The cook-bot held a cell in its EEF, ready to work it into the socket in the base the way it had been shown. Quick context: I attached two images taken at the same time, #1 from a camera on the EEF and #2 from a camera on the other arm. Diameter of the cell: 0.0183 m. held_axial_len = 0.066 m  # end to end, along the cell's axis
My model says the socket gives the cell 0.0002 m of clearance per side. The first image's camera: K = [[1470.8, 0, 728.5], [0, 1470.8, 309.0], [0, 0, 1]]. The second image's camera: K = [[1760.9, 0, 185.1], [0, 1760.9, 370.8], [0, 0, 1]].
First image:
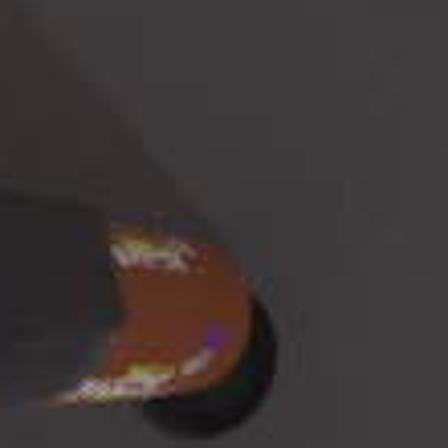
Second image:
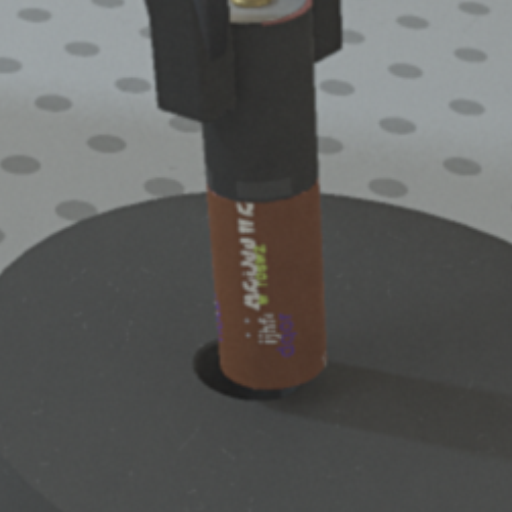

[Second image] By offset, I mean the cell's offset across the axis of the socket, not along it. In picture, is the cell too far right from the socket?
Yes

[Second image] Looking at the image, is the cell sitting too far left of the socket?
No

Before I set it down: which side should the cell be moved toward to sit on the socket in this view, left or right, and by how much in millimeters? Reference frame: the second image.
Left, 4 millimeters

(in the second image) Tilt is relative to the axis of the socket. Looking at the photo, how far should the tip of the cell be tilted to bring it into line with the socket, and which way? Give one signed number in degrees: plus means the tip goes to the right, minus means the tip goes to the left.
-9.7°

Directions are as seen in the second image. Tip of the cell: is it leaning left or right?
Right.

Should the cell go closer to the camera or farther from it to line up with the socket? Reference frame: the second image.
Farther

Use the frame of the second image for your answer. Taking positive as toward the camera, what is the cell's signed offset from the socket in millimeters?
+3 mm
